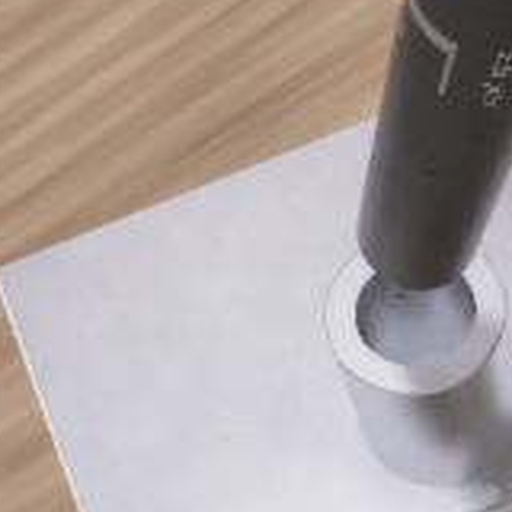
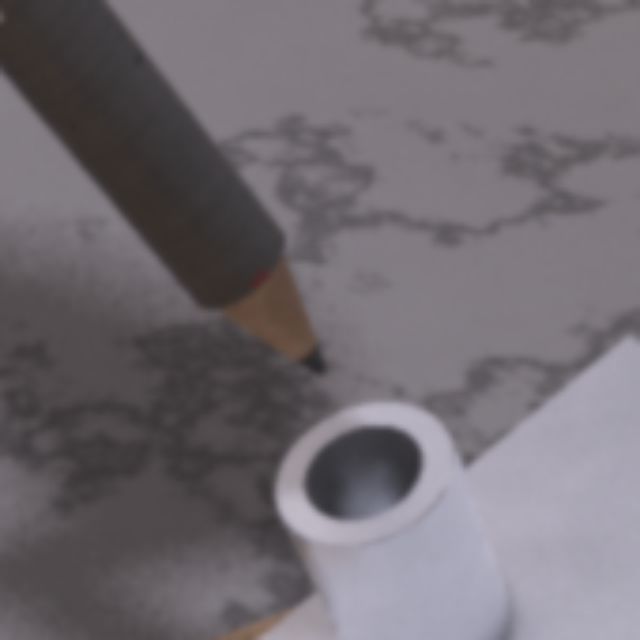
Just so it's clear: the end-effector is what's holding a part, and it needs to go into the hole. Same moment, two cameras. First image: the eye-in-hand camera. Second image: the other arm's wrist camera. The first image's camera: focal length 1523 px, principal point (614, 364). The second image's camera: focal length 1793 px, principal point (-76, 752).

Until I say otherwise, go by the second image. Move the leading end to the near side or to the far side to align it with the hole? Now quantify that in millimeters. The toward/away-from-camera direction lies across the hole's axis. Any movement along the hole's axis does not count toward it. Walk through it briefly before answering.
The second image: leading end at (322, 371), hole at (362, 472)
The first image: leading end at (399, 292), hole at (415, 310)
Let g be the gap along the axis, d the offset away from the second image's camera, and s the offset to the right in the second image
s ≈ 0.3 mm
In the second image it looks 16.7 mm out along the axis: 0.67 g + 0.75 d = 16.7
In the first image it looks 3.1 mm out along the axis: 0.45 g - 0.87 d + 0.19 s = 3.1
Solving: g = 18.3 mm, d = 5.9 mm
Answer: Near side, 5.9 mm
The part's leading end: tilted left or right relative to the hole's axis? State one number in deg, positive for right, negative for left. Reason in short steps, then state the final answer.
Leading end at (322, 371)
50 mm back along its center line: (138, 142)
If it were straight, that would be at (220, 125)
The difference has a component of 83.0 px left
At about 7.63 px/mm, that's 83.0 / 7.63 = 10.9 mm
Its rear end leans asin(10.9 / 50) = 13° that way, so its leading end points right
Answer: 13
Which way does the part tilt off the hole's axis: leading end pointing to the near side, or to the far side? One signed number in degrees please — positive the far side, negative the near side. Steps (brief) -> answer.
If it were straight, the part would be seen about 45° from end-on
It's seen about 54° from end-on
Its rear end leans 54 - 45 = 9° to the far side, so its leading end points to the near side
Answer: -9
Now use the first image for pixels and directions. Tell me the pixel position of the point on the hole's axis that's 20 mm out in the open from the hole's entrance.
(399, 250)
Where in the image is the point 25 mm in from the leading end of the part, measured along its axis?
(418, 231)
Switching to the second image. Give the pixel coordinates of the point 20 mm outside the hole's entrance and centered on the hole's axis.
(328, 391)
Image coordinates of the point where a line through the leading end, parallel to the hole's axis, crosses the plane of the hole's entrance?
(353, 446)
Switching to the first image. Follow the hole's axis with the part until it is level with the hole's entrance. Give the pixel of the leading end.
(414, 345)
